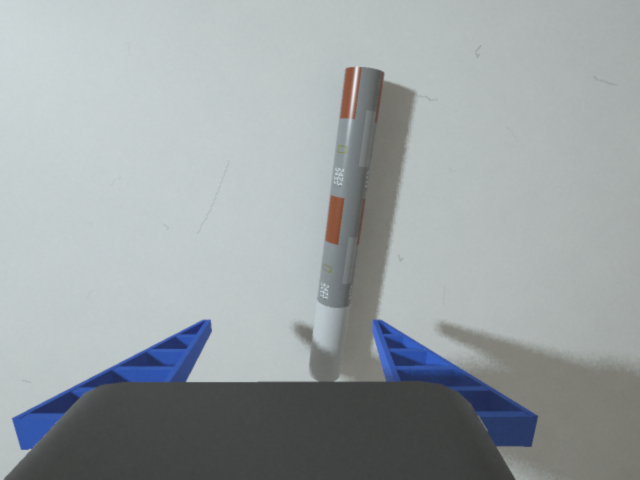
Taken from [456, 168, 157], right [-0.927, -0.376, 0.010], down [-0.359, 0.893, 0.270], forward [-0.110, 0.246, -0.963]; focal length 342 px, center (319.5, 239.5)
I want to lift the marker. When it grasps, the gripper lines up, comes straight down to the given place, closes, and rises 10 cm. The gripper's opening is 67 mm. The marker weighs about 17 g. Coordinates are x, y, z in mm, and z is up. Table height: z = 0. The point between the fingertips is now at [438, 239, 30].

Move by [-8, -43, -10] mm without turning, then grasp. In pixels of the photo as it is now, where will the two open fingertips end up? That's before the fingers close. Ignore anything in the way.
[269, 232] and [429, 233]

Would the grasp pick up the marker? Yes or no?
No
